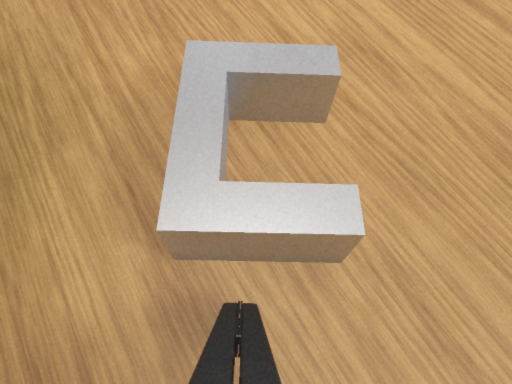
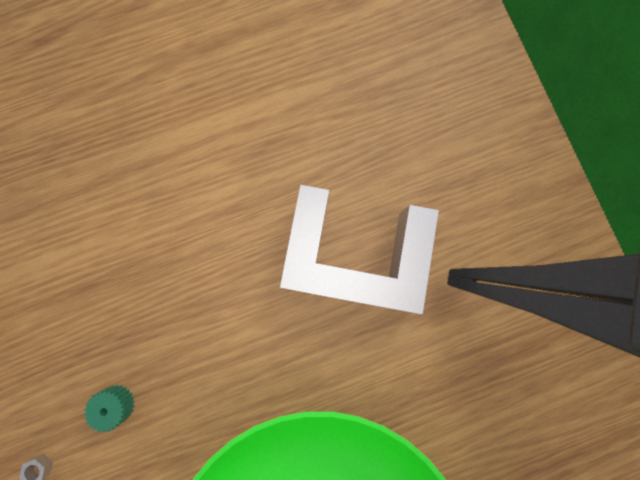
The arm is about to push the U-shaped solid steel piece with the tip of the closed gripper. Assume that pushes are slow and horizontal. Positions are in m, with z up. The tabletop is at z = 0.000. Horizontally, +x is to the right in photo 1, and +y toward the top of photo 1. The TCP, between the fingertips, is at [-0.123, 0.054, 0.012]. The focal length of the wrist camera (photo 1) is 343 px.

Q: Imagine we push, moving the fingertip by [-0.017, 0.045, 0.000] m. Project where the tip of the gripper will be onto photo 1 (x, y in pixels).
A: [202, 200]

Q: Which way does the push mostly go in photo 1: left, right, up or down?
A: up

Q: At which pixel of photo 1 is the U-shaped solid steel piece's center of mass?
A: [243, 145]

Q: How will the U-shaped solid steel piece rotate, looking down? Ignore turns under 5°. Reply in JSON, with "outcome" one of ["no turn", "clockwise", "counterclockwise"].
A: {"outcome": "clockwise"}
